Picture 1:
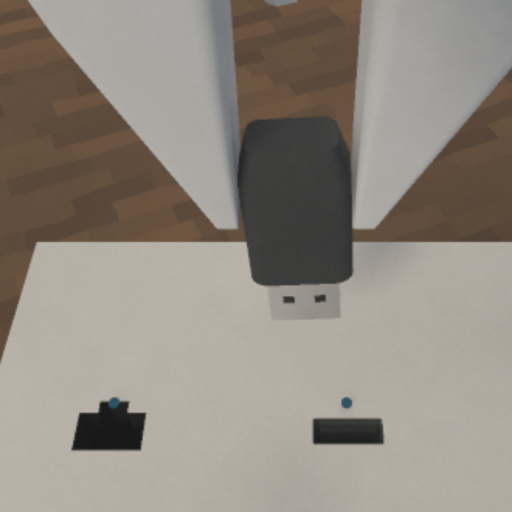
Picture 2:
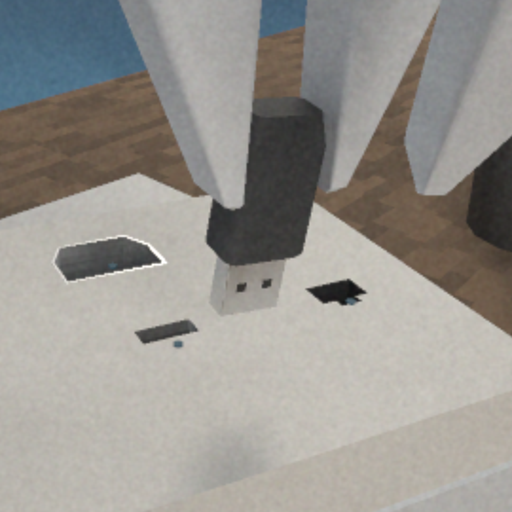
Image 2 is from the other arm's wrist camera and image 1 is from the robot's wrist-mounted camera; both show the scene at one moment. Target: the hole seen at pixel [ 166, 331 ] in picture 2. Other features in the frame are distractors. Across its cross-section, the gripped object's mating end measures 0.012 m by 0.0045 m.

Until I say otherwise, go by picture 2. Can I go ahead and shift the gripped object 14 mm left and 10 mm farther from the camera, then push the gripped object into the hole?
Not yet. Swing the gripped object's top 6° left and 2° farther from the camera, pivoting on its tip. Then make that move, and guide it straight in.
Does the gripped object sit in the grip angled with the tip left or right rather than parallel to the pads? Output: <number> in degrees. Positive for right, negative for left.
-4
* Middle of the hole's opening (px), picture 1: [347, 431]
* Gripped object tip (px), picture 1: [306, 310]
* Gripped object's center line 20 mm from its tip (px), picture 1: [299, 229]
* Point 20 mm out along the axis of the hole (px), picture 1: [354, 373]
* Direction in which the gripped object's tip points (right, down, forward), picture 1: [0.06, 0.75, 0.66]
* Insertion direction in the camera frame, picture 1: [0.00, 0.69, 0.72]
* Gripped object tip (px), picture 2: [242, 305]
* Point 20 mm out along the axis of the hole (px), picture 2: [170, 241]
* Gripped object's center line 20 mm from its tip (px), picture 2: [261, 208]
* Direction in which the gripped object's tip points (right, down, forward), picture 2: [-0.13, 0.91, 0.39]
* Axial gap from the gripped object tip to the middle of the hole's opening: 13 mm
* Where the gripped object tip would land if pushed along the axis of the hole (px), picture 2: [238, 367]
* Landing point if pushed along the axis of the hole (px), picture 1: [305, 349]
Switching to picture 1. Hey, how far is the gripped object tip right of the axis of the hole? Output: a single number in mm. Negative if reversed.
-8
